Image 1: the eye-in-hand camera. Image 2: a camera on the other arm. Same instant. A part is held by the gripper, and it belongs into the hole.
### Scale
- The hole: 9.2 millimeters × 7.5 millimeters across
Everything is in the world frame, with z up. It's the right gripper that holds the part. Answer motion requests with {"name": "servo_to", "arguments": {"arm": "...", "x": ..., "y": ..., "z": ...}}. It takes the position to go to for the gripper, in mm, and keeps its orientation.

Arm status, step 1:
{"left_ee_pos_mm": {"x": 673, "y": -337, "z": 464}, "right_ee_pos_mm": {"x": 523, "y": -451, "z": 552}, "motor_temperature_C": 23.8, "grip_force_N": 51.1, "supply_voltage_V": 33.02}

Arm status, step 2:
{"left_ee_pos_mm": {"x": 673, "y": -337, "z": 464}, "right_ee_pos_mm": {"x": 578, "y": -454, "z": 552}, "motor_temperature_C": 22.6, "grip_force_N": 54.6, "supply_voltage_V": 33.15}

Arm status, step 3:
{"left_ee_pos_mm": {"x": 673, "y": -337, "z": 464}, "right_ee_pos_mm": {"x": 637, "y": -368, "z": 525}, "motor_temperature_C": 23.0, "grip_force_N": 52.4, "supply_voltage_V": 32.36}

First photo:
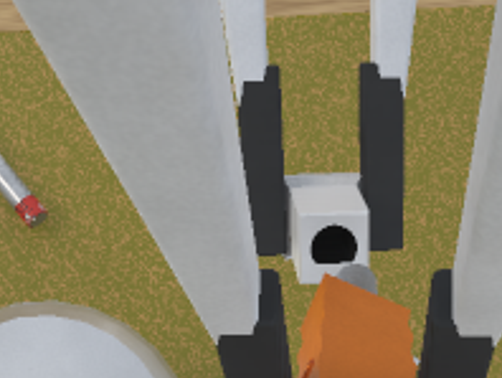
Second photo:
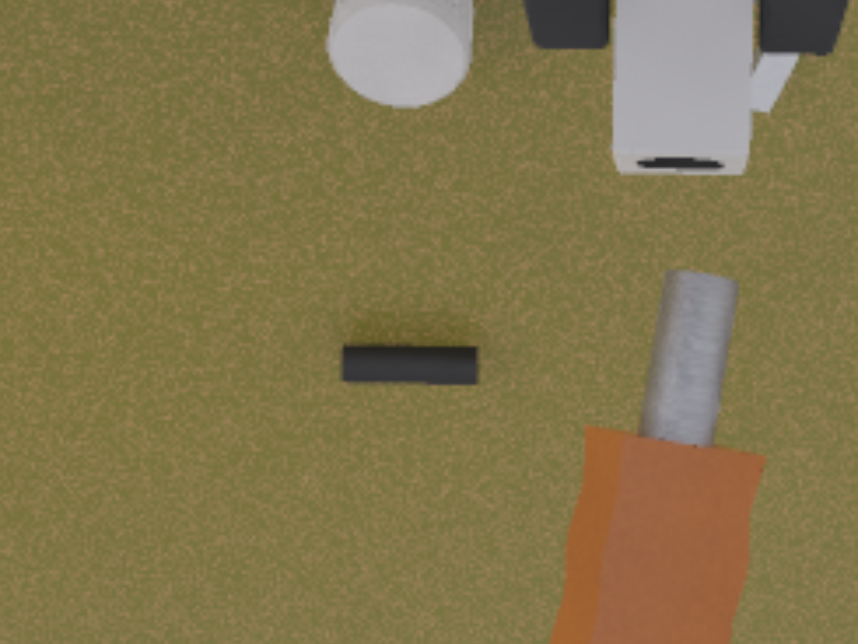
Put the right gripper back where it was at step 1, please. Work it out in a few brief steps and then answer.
Now at {"x": 637, "y": -368, "z": 525}
Move by {"x": -114, "y": -83, "z": 27}
x: 637 - 114 = 523
y: -368 - 83 = -451
z: 525 + 27 = 552
Answer: {"name": "servo_to", "arguments": {"arm": "right", "x": 523, "y": -451, "z": 552}}

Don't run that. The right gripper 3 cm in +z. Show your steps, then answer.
Now at {"x": 637, "y": -368, "z": 525}
Move by {"x": 0, "y": 0, "z": 30}
x: 637 + 0 = 637
y: -368 + 0 = -368
z: 525 + 30 = 555
Answer: {"name": "servo_to", "arguments": {"arm": "right", "x": 637, "y": -368, "z": 555}}

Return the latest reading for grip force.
52.4 N
